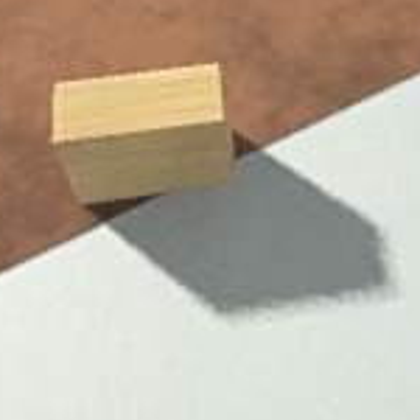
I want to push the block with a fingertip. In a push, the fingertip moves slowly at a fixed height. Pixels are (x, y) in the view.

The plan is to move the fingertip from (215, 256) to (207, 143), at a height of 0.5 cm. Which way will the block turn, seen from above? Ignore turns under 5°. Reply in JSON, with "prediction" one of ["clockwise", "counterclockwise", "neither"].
{"prediction": "counterclockwise"}
